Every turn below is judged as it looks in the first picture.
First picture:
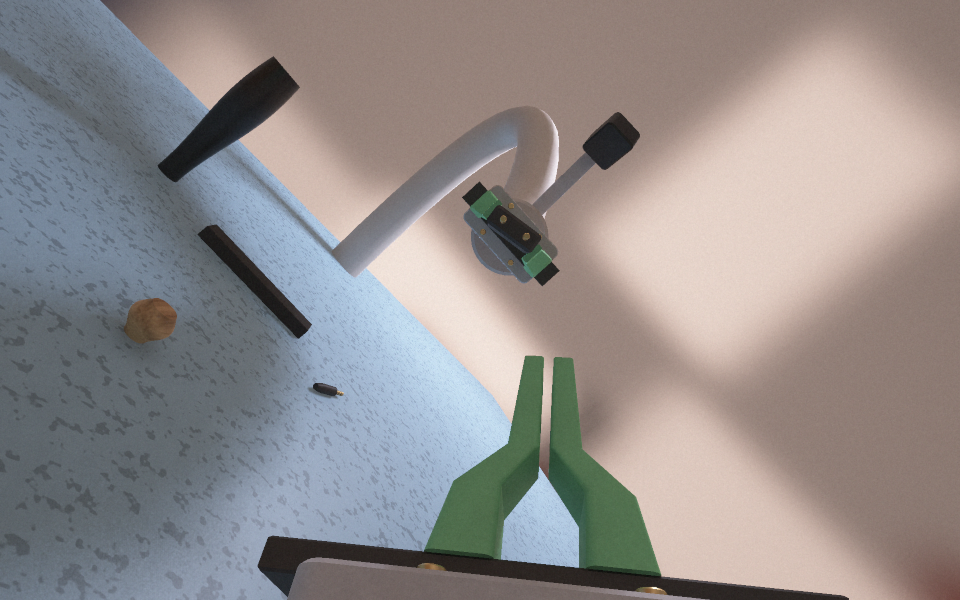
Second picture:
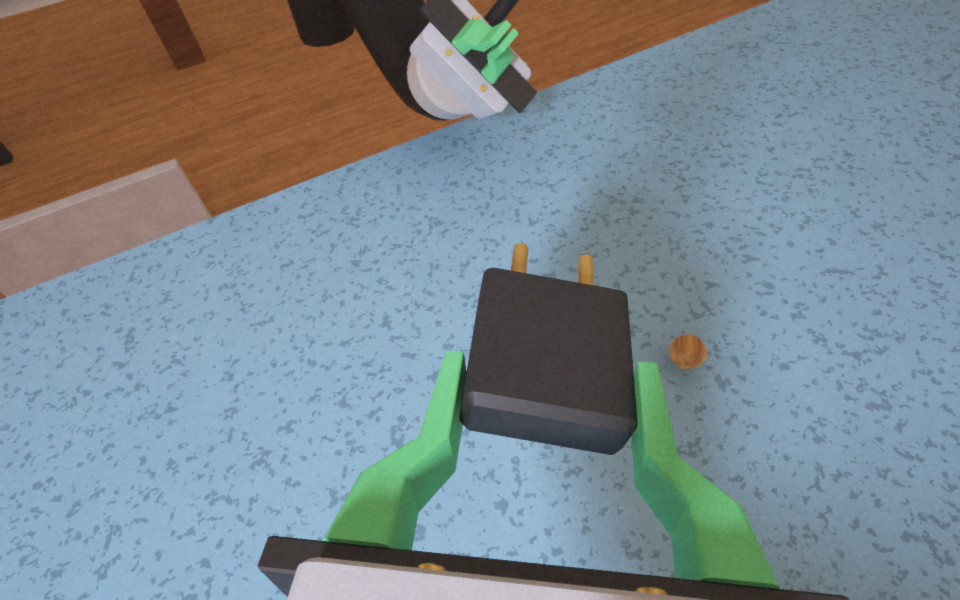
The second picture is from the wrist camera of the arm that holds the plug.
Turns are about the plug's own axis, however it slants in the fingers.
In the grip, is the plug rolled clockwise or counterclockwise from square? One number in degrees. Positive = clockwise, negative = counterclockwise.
-11
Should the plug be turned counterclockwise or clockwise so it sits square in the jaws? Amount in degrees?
11° clockwise
